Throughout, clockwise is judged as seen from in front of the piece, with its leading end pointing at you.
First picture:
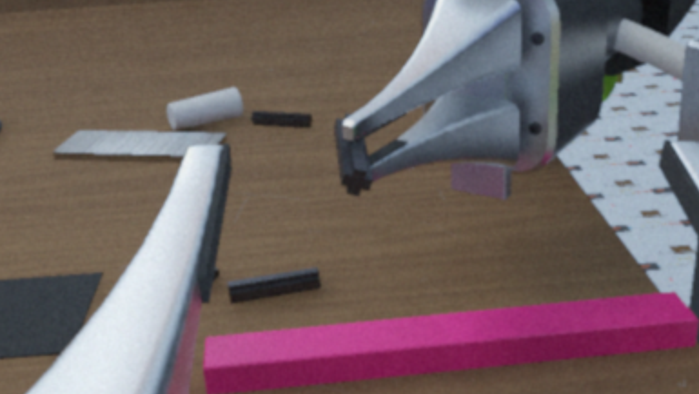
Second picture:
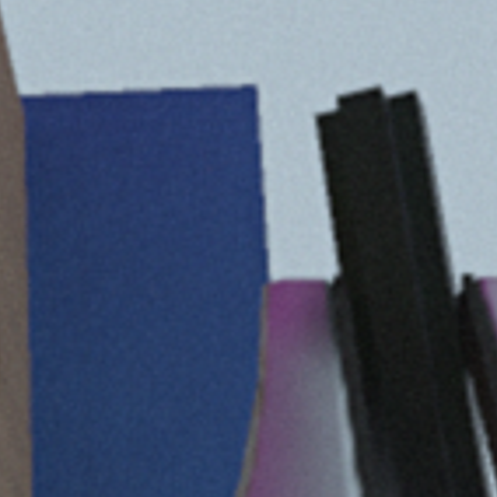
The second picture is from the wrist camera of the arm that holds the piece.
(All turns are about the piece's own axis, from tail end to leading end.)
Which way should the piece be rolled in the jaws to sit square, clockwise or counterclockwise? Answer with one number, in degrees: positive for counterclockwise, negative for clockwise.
18
